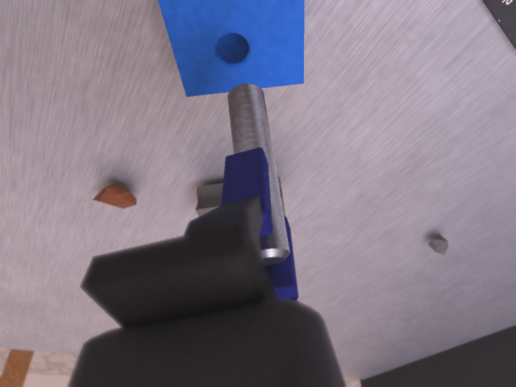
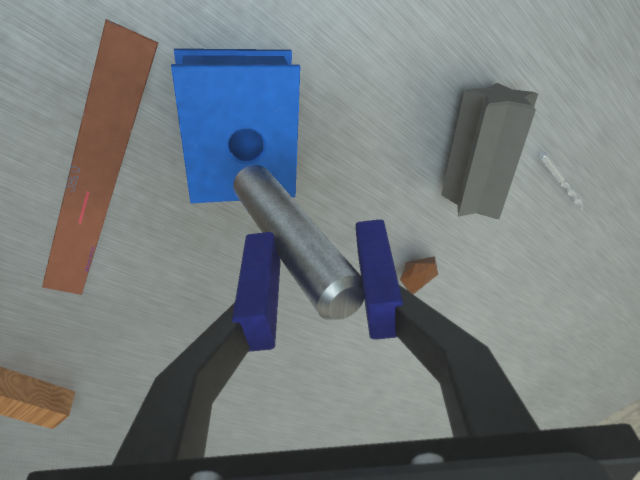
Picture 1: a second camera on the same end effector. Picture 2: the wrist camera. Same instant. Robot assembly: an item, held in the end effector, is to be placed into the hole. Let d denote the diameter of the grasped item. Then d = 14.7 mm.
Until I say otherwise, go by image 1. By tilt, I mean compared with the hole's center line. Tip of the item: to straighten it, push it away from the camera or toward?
Away
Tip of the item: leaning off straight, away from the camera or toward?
Toward
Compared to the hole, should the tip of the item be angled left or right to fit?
Right.
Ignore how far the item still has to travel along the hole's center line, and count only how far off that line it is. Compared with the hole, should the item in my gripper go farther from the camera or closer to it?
It should go farther from the camera.
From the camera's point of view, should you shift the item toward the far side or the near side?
The far side
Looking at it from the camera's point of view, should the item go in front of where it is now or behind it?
behind
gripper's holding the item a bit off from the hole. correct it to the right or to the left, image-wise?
to the left
